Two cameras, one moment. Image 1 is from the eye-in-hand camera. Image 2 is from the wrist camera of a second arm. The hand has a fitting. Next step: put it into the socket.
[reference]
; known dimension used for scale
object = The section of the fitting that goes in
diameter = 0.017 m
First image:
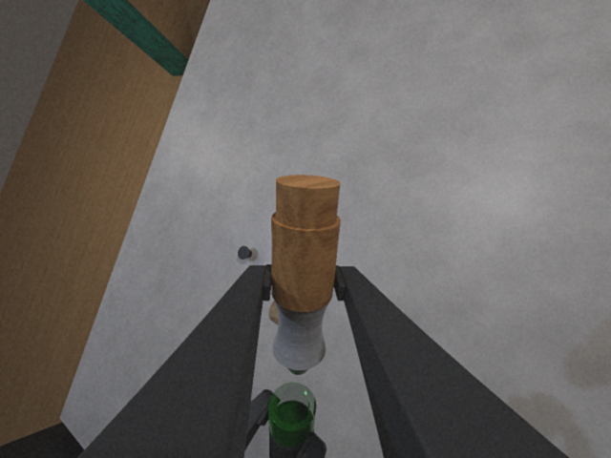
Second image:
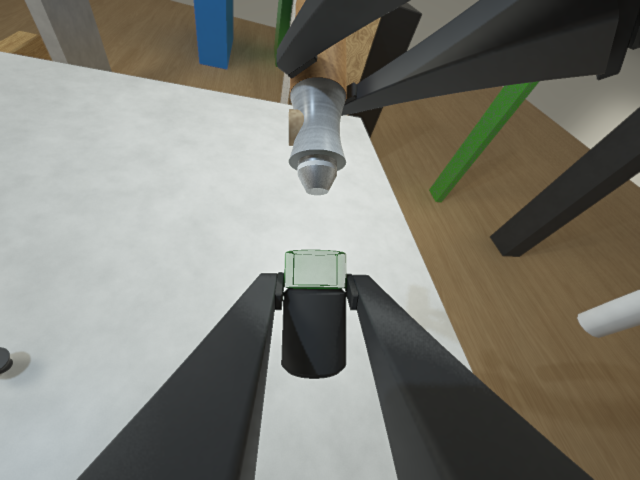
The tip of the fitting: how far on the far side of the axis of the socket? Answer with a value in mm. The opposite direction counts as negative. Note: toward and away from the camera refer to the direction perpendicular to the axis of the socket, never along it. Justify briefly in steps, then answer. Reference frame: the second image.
The second image: leading end at (317, 191), socket at (315, 252)
The first image: leading end at (298, 366), socket at (292, 404)
Let g be the gap along the axis, d the offset away from the second image's camera, and s the offset to the right in the second image
s ≈ 0.2 mm
In the second image it looks 26.0 mm out along the axis: 1.0 g - 0.09 d = 26.0
In the first image it looks 1.7 mm across the axis (right is positive): 0.7 d + 0.71 s = 1.7
Solving: g = 26.2 mm, d = 2.2 mm
Final answer: +2.2
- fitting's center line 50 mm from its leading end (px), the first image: (302, 278)
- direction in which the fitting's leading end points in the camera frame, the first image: [-0.05, 0.92, 0.38]
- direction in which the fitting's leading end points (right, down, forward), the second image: [-0.01, 0.99, -0.15]
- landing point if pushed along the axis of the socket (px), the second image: (316, 253)
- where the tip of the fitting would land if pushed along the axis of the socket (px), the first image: (296, 401)
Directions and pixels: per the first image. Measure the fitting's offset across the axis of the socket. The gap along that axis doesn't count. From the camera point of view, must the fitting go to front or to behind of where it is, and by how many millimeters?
To front, 1.5 mm
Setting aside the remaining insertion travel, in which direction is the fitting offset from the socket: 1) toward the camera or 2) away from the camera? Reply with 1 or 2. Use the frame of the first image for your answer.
2
